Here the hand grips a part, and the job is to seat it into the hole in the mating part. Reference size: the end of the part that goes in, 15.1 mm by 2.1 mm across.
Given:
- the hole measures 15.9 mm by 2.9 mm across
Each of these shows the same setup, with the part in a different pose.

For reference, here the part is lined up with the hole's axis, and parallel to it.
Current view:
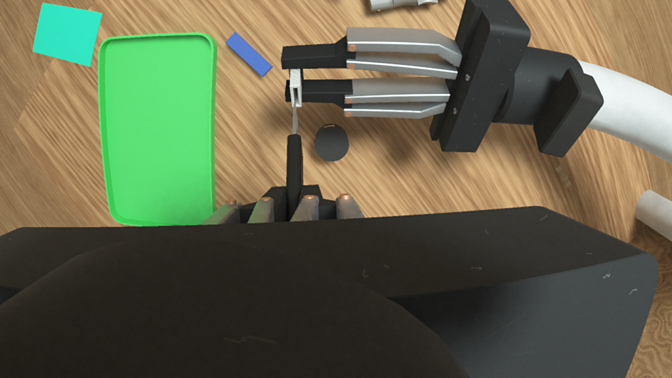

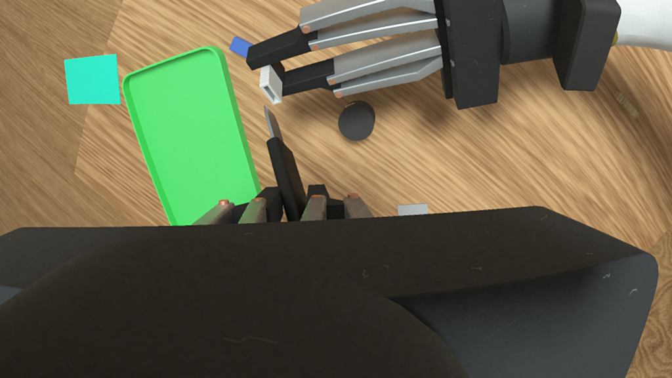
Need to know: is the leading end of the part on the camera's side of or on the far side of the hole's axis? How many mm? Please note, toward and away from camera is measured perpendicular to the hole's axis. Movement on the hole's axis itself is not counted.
far side, 5.7 mm
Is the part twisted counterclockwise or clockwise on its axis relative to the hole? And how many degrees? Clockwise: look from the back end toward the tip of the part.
counterclockwise, 2 degrees
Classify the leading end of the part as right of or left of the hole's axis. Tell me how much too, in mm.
left, 0.7 mm
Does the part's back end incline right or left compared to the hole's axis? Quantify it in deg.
right, 13 degrees
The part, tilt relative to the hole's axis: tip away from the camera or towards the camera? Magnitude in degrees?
away, 3 degrees
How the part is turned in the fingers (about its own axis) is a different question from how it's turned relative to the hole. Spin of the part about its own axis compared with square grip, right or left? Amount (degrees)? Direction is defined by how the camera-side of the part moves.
left, 22 degrees
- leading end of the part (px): [269, 110]
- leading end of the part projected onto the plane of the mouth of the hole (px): [269, 100]
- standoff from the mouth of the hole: 8.8 mm

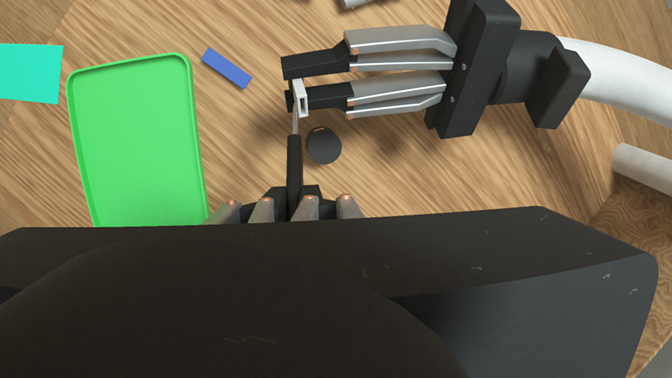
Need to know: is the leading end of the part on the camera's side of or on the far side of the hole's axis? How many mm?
camera's side, 2.0 mm
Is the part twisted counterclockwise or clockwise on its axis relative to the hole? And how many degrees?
0 degrees
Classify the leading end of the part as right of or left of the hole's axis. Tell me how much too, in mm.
left, 4.9 mm
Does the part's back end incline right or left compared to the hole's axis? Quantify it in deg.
left, 11 degrees
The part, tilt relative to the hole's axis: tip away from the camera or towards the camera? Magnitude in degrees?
away, 2 degrees
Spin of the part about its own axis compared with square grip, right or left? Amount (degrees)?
0 degrees
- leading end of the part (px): [295, 108]
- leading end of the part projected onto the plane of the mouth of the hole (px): [295, 107]
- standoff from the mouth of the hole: 1.8 mm

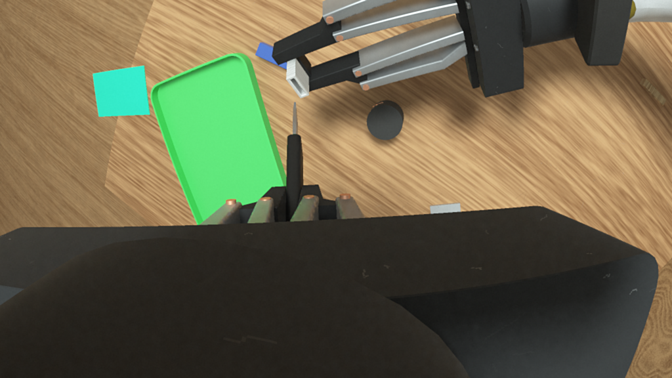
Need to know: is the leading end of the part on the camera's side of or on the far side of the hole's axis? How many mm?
far side, 9.1 mm
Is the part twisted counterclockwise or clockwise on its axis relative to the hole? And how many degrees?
clockwise, 25 degrees
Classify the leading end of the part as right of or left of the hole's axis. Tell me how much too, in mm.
left, 1.3 mm
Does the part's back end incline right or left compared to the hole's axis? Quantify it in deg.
0 degrees
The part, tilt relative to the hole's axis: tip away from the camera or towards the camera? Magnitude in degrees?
0 degrees
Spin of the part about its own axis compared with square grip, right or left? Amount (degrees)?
0 degrees
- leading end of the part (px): [295, 108]
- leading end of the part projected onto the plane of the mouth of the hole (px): [295, 97]
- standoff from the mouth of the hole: 11.2 mm

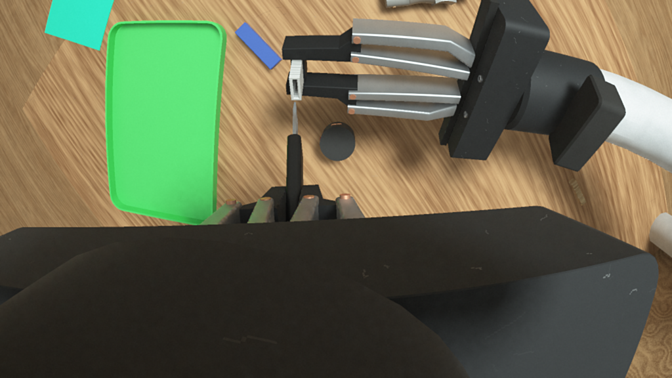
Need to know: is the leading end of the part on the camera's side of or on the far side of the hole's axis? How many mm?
far side, 12.2 mm
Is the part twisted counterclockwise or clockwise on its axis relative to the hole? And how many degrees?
0 degrees
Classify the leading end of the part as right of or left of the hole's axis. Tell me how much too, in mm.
right, 1.9 mm
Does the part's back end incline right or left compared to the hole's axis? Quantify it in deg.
right, 4 degrees
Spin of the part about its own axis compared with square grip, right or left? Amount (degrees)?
0 degrees
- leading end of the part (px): [295, 108]
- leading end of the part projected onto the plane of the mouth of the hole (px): [296, 102]
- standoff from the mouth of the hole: 5.7 mm

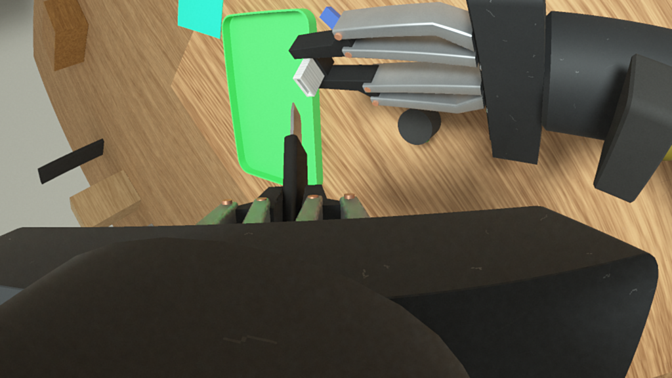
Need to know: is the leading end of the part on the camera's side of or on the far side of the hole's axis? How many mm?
far side, 1.8 mm
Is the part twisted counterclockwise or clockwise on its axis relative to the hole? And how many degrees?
clockwise, 10 degrees
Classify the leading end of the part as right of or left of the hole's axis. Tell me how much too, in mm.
right, 1.9 mm
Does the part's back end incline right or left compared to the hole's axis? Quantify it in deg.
right, 18 degrees
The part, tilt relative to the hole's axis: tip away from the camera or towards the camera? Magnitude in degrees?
away, 20 degrees
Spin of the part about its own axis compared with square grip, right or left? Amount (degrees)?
left, 15 degrees
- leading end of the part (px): [296, 108]
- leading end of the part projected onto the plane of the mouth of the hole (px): [305, 90]
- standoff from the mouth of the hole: 16.3 mm

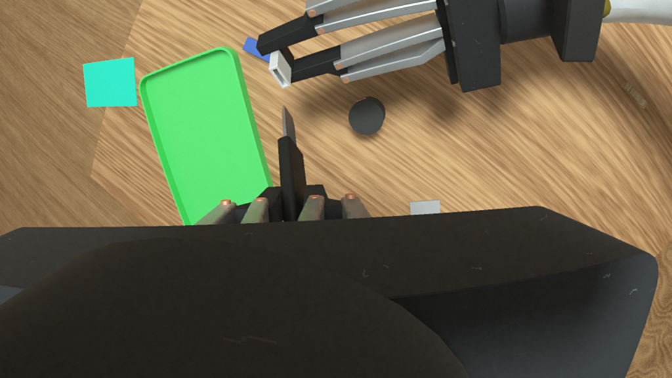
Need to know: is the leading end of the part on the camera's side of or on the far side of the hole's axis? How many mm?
far side, 10.1 mm
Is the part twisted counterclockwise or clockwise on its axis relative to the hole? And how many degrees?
clockwise, 2 degrees
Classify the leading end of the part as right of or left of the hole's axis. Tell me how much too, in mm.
right, 6.4 mm
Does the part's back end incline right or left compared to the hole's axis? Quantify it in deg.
right, 4 degrees
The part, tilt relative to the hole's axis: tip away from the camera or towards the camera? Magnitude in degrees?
away, 2 degrees
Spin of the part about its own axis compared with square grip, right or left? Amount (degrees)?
left, 20 degrees
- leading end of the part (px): [287, 111]
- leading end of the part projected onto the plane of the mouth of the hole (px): [288, 89]
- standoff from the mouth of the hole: 22.5 mm

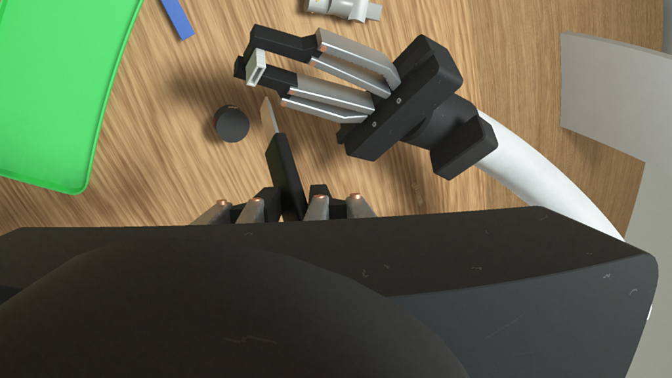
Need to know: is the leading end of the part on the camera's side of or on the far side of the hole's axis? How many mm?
camera's side, 2.3 mm
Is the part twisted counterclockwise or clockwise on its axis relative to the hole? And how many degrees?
counterclockwise, 8 degrees
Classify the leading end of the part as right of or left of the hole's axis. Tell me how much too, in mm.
right, 3.7 mm
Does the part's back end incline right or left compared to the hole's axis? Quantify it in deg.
right, 8 degrees
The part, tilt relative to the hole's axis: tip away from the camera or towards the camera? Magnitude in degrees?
towards, 4 degrees
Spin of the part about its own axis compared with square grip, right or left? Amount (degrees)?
right, 25 degrees
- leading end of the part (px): [263, 102]
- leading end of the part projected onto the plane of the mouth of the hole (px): [261, 73]
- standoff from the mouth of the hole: 27.5 mm
